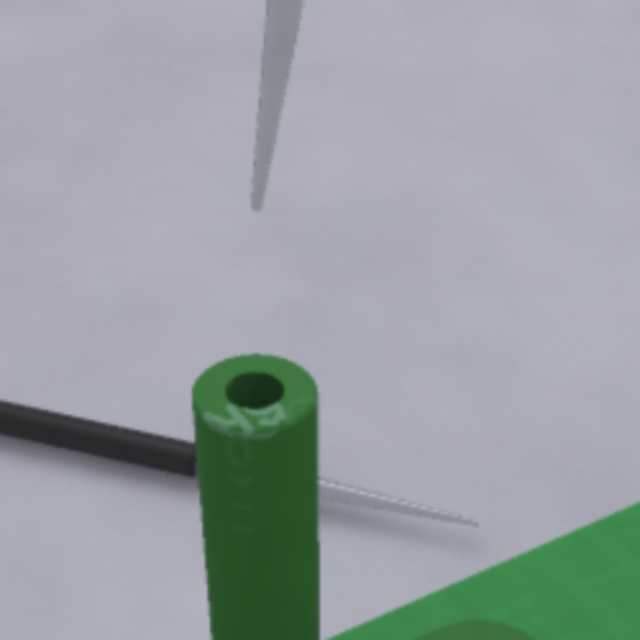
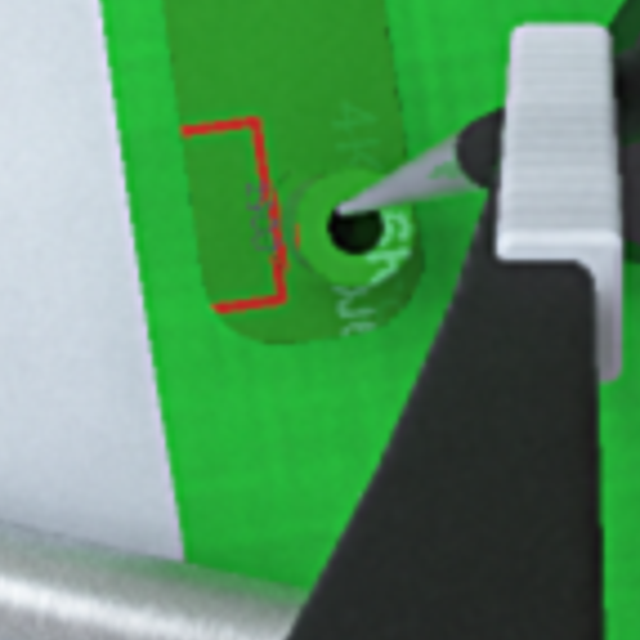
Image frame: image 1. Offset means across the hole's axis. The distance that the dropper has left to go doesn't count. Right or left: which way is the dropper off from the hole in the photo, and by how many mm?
Right, 1 mm
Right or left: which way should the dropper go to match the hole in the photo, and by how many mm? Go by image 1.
Left, 1 mm
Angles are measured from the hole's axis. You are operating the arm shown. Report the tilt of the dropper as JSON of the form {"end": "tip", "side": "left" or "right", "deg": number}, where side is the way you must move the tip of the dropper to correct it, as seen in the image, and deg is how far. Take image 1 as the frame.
{"end": "tip", "side": "right", "deg": 8.3}
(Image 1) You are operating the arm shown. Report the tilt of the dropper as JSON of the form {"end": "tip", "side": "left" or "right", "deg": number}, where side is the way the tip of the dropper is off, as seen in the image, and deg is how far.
{"end": "tip", "side": "left", "deg": 8.3}
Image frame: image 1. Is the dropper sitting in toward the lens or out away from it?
out
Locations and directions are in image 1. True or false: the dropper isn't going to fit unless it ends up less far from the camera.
True
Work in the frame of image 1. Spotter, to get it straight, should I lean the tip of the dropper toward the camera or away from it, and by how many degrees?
Toward the camera, 7.8°
